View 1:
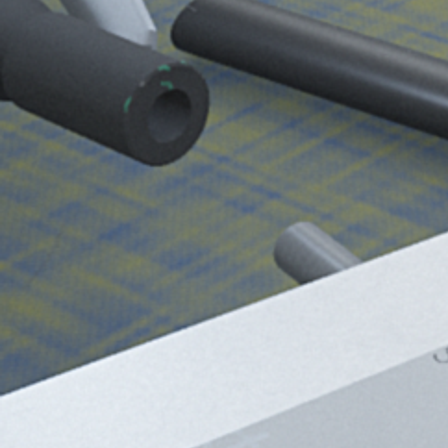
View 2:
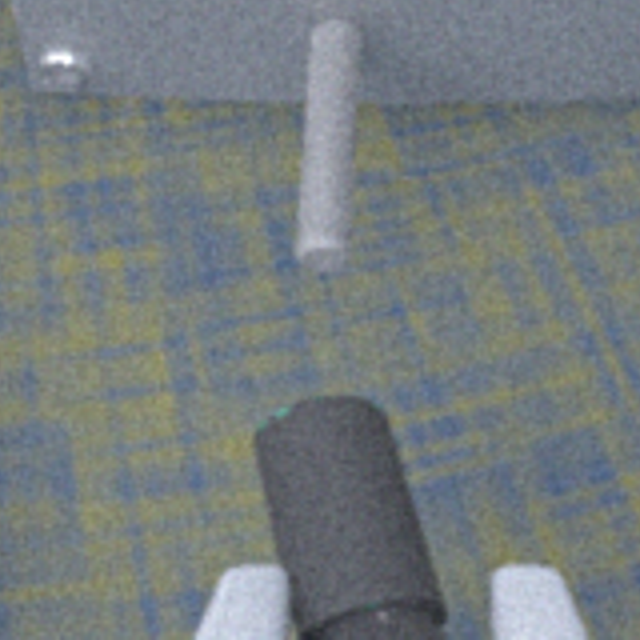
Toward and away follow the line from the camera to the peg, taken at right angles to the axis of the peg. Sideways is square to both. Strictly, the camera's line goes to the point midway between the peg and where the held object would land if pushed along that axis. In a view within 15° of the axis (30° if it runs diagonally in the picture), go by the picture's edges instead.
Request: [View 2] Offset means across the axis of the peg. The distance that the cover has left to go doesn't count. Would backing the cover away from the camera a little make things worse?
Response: No
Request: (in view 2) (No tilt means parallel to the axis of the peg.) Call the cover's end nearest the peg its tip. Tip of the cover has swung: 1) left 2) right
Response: 1
